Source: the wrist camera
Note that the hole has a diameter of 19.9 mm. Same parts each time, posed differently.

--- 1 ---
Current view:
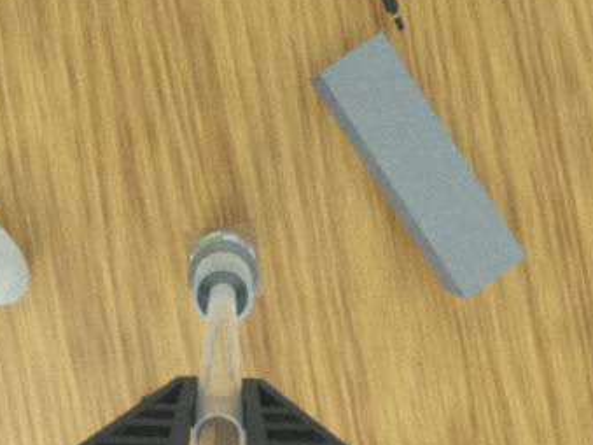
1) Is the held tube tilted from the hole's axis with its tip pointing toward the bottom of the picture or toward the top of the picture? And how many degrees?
0 deg
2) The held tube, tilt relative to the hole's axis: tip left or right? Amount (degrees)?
0 deg
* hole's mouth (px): [222, 296]
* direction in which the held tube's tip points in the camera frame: [0.00, 0.01, 1.00]

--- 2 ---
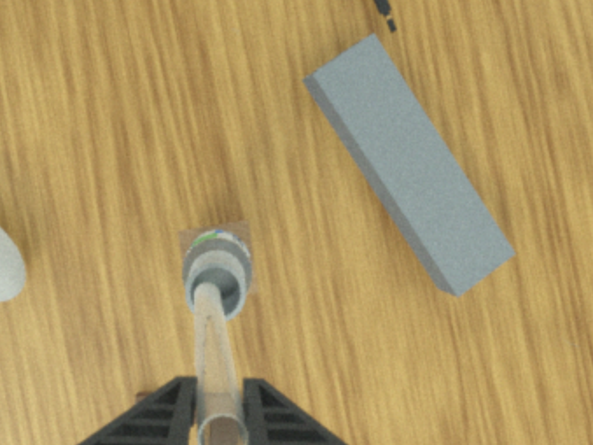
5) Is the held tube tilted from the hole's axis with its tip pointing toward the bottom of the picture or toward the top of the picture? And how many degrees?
0 deg
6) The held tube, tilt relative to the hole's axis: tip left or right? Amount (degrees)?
left, 3 deg
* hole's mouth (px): [215, 292]
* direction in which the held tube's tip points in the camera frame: [-0.06, 0.01, 1.00]

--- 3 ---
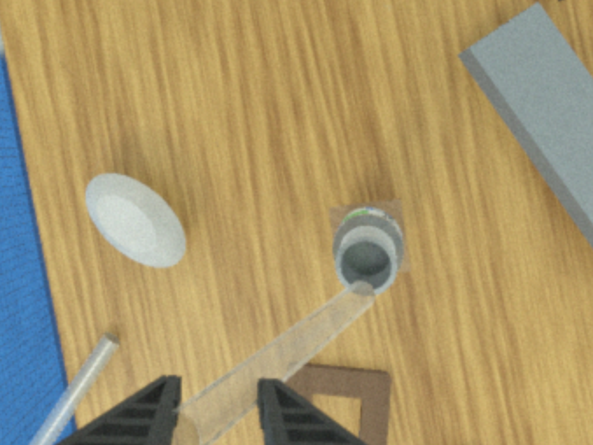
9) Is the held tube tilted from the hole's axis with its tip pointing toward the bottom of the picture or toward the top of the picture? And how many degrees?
up, 1 deg
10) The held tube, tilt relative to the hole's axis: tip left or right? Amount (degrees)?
right, 15 deg
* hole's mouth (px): [365, 266]
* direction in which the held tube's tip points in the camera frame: [0.48, -0.03, 0.88]

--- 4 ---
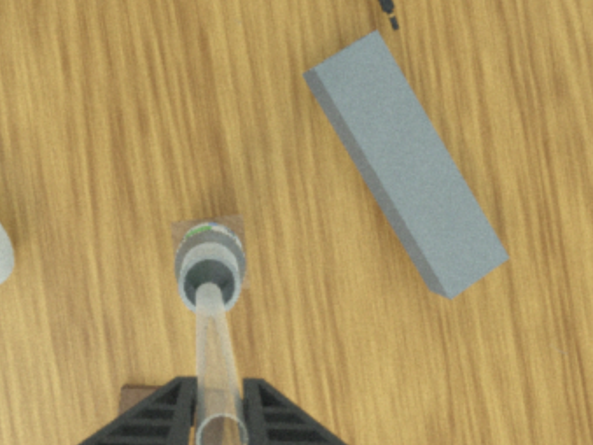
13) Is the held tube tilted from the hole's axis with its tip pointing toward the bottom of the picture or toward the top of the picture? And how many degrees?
0 deg
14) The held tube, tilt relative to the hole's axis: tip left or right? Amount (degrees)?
left, 2 deg
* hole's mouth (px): [209, 285]
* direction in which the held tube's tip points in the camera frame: [-0.05, 0.01, 1.00]

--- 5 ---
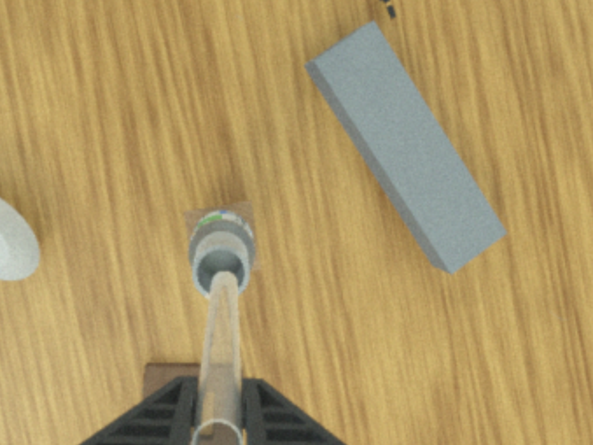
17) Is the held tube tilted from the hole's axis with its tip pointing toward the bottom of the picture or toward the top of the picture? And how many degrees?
0 deg
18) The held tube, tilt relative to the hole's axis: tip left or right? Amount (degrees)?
0 deg
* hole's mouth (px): [220, 273]
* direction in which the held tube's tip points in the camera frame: [0.01, -0.04, 1.00]

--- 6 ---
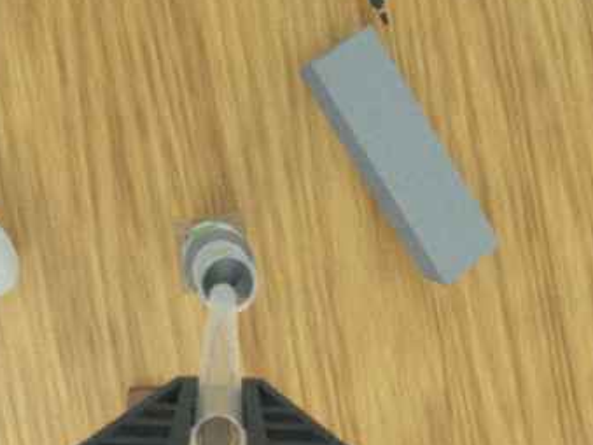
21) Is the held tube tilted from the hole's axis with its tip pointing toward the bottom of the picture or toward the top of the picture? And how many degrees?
0 deg
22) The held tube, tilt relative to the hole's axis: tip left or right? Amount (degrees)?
right, 6 deg
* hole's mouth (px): [227, 283]
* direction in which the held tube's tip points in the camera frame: [0.00, 0.01, 1.00]
